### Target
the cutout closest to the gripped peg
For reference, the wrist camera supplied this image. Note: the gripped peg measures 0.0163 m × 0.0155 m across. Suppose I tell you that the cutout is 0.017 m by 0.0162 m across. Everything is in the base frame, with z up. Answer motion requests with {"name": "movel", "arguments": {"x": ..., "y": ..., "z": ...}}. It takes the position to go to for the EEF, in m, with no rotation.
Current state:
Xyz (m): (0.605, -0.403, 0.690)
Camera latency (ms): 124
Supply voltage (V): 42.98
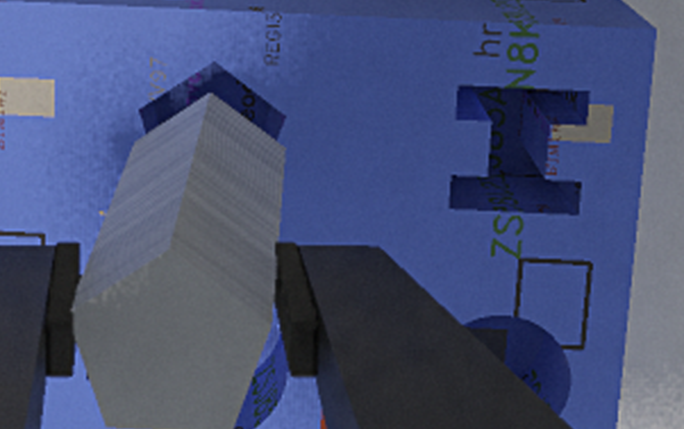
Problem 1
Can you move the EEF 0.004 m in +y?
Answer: {"name": "movel", "arguments": {"x": 0.605, "y": -0.399, "z": 0.690}}
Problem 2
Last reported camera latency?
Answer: 124 ms
